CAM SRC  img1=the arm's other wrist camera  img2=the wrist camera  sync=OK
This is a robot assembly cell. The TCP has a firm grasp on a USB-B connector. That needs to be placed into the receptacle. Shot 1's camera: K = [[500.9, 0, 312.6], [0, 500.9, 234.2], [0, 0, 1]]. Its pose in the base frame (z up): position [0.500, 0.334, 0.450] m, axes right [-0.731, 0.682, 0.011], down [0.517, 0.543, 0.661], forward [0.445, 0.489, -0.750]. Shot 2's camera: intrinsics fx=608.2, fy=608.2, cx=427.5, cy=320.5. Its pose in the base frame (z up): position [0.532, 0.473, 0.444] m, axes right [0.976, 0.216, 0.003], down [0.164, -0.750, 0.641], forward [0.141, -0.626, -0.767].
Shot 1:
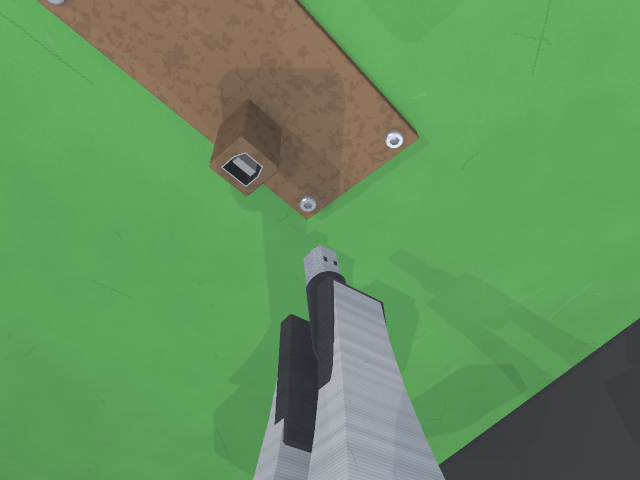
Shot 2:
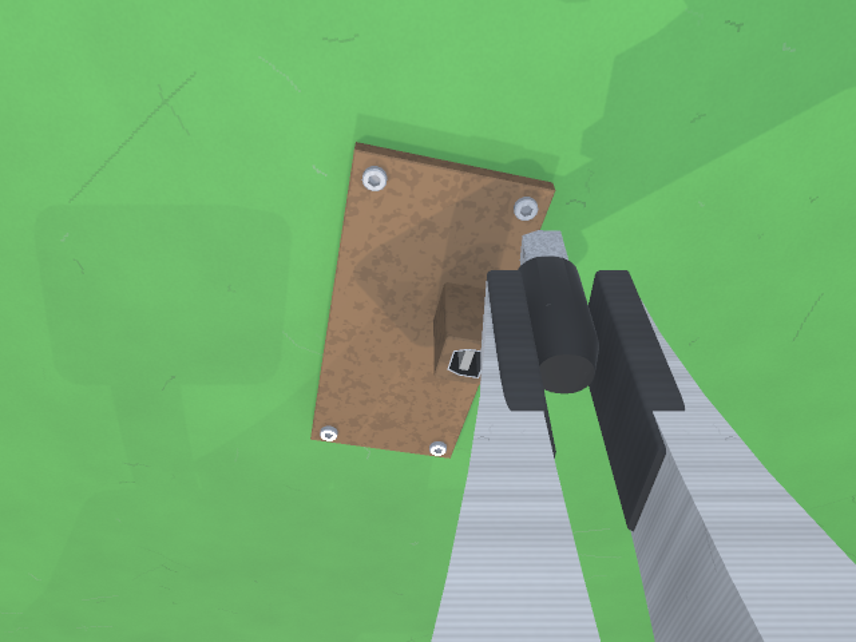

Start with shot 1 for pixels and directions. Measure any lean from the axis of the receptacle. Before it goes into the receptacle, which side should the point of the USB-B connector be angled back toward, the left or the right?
It should be angled back toward the right.
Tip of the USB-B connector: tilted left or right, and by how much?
Left by 5°
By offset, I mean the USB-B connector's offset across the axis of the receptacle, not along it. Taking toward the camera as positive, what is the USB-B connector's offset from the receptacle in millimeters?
-28 mm
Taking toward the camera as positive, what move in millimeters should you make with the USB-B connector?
28 mm
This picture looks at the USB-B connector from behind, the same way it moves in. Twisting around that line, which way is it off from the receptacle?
Counterclockwise.
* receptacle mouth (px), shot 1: (243, 168)
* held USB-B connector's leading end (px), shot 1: (320, 255)
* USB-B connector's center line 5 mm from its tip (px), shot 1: (322, 267)
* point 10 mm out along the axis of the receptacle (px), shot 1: (240, 191)
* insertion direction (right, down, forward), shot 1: [-0.01, -0.66, 0.75]
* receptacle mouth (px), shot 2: (467, 362)
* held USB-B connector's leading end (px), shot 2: (539, 247)
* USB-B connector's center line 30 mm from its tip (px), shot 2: (558, 339)
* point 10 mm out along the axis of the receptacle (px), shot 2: (469, 393)
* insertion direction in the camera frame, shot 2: [0.00, -0.64, 0.77]
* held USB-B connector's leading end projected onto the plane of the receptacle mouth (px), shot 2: (537, 241)
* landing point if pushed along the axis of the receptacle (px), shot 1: (320, 250)
